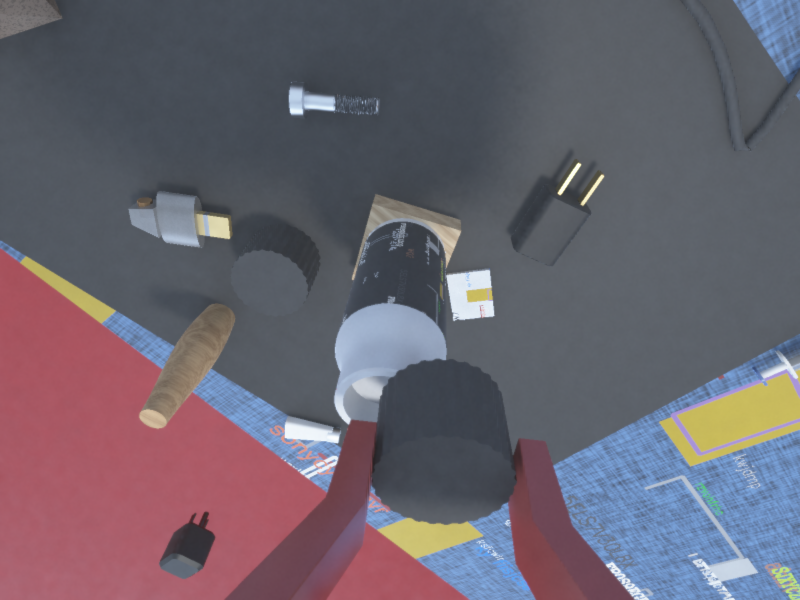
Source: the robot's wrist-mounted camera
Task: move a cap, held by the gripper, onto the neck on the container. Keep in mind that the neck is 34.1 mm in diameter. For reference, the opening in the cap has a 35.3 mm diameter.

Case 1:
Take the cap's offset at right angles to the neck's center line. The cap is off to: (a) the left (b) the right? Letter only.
b
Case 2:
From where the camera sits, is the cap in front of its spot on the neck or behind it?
in front
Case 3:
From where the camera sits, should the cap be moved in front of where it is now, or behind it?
behind
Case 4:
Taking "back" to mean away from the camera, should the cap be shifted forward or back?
back
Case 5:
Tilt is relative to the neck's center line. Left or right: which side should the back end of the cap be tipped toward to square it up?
Left
